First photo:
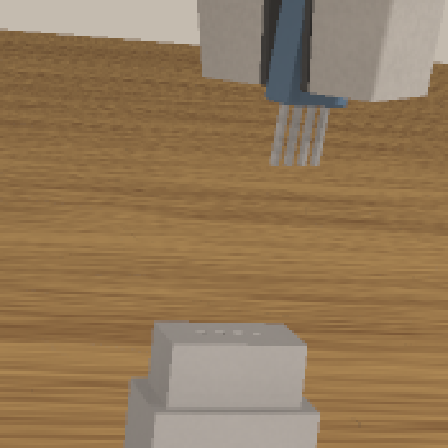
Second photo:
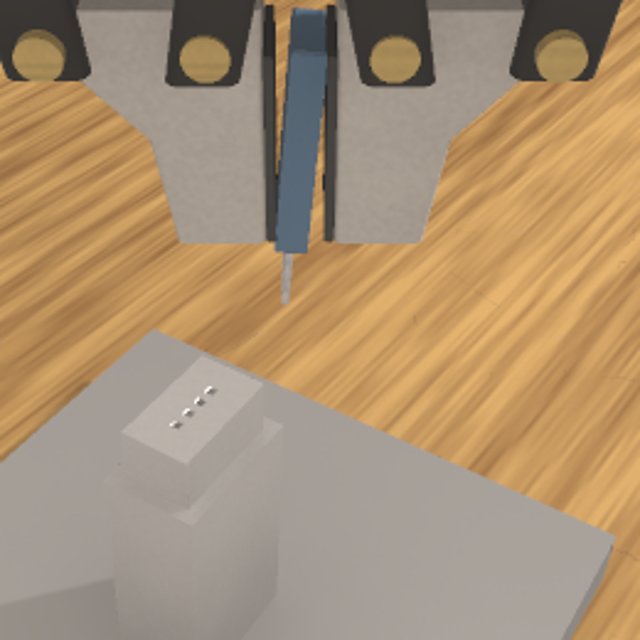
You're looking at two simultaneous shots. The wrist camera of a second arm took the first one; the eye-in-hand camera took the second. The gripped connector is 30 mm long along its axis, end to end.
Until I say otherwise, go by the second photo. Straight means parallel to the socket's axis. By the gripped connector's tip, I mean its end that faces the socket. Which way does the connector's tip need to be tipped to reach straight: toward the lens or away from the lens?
Away from the lens, by 3°.
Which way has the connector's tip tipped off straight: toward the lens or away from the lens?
Toward the lens, by 3°.
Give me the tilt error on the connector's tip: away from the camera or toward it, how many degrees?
Toward the camera, 3°
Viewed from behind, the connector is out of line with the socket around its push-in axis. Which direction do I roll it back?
Clockwise
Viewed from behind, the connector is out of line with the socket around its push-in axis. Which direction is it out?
Counterclockwise
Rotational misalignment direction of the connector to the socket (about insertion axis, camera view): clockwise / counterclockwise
counterclockwise
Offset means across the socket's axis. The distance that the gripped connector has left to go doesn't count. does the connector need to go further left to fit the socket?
yes
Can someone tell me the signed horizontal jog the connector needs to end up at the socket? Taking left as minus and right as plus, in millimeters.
-11.0 mm
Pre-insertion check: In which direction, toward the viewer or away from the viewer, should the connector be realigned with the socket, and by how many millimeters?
Away from the viewer, 4.7 mm
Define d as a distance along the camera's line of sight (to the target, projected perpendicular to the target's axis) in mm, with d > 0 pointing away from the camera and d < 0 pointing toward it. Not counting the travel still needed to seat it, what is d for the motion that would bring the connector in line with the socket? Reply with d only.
4.7
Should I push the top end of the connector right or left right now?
Left
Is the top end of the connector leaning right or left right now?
Right
